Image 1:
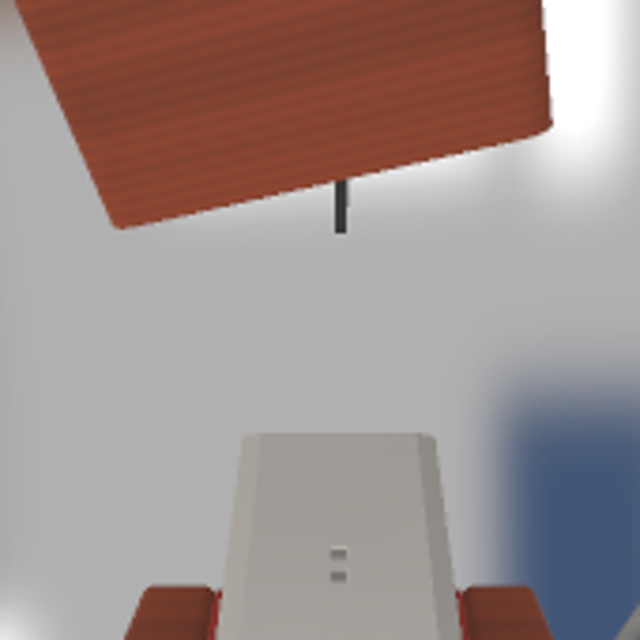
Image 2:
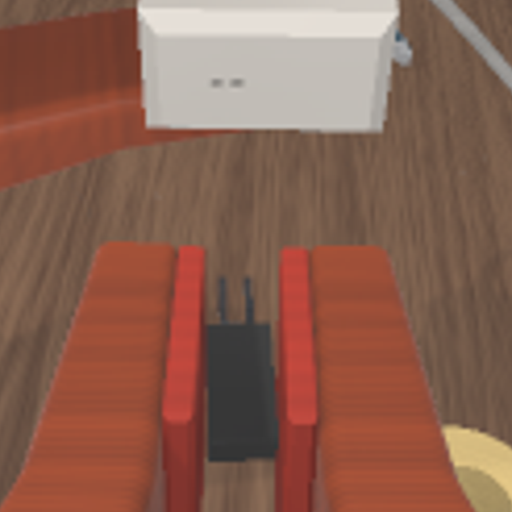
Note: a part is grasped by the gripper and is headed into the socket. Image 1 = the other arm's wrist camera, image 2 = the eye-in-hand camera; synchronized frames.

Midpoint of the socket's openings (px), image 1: (338, 563)
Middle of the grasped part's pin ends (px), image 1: (341, 224)
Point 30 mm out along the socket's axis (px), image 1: (338, 221)
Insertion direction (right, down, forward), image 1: [0.00, 0.78, 0.62]
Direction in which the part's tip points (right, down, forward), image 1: [0.00, 0.82, 0.57]
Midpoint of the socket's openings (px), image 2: (227, 83)
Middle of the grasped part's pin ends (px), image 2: (234, 279)
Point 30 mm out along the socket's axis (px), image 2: (219, 285)
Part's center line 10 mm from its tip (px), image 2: (239, 366)
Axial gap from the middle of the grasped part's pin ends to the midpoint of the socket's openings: 29.1 mm
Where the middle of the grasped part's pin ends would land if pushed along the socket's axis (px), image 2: (239, 84)
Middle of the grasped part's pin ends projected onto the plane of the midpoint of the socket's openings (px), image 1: (340, 551)
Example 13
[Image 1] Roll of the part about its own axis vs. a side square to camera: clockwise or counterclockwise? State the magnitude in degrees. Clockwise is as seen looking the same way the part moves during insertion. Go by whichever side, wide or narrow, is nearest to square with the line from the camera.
Can't tell exactly from this view: somewhere between 9° clockwise and 22° counterclockwise. A closer look or another angle would help.
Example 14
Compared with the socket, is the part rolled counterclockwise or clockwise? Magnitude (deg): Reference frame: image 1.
Hard to tell from this view: somewhere between 4° clockwise and 27° counterclockwise. A closer look or another angle would help.
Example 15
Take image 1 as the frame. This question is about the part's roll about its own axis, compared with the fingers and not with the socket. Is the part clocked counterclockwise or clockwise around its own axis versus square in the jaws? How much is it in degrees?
Can't tell exactly from this view: probably between 19° clockwise and 12° counterclockwise. A closer look or another angle would help.
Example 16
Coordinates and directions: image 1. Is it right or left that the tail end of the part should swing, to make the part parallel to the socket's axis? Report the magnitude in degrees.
Can't tell exactly from this view: somewhere between 5° left and 26° right. I'd look again from closer, or from another side.
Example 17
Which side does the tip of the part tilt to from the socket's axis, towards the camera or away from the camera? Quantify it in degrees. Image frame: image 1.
Hard to tell from this view: probably between 24° towards and 7° away. A closer look or another angle would help.
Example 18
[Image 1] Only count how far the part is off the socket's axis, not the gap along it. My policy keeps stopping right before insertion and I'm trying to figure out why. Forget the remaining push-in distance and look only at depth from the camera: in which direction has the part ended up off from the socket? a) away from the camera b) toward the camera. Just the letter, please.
a
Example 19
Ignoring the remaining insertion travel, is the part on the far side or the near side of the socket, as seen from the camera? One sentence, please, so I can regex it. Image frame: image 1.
It is on the far side.
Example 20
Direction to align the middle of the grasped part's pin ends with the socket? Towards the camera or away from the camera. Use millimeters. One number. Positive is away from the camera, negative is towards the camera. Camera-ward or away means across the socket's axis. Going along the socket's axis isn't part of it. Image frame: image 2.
-0.1
